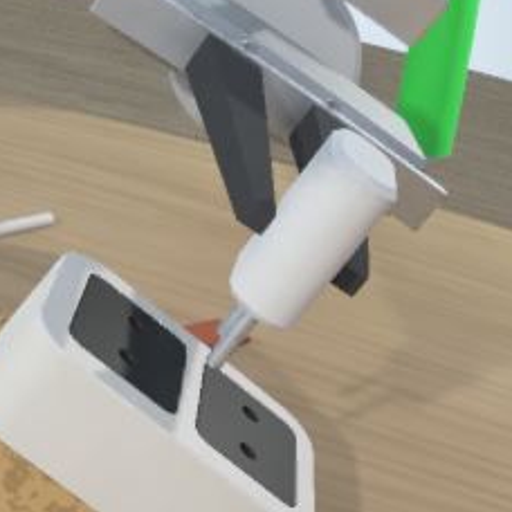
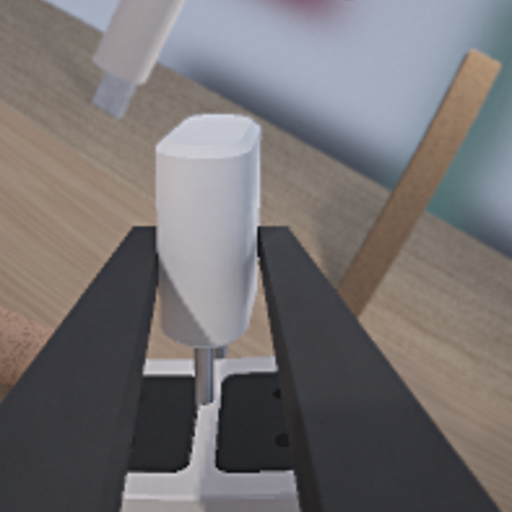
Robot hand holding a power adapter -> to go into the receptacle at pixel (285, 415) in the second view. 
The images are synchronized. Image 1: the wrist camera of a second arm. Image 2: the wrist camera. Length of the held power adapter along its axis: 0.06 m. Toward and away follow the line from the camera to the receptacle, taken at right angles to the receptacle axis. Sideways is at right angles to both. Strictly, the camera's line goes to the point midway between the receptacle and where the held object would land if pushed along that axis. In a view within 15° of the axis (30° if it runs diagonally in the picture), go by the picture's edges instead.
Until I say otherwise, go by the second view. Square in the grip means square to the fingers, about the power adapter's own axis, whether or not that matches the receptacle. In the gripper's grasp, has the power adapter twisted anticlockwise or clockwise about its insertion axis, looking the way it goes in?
Clockwise
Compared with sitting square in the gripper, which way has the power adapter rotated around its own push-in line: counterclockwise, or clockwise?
It has rotated clockwise, by 10 degrees.
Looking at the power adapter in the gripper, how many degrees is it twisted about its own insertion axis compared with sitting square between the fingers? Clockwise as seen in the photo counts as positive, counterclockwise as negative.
10°
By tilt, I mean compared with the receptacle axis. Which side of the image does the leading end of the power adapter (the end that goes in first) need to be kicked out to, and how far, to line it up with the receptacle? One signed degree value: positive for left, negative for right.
-5°
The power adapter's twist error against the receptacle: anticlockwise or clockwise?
The twist error is clockwise.
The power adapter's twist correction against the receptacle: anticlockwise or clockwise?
The twist correction is anticlockwise.
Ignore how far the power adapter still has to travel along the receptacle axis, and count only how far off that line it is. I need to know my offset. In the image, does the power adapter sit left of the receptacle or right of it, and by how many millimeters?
Left of it, 17 mm
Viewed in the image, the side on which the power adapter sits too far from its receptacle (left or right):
Left
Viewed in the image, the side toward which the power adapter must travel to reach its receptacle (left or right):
Right
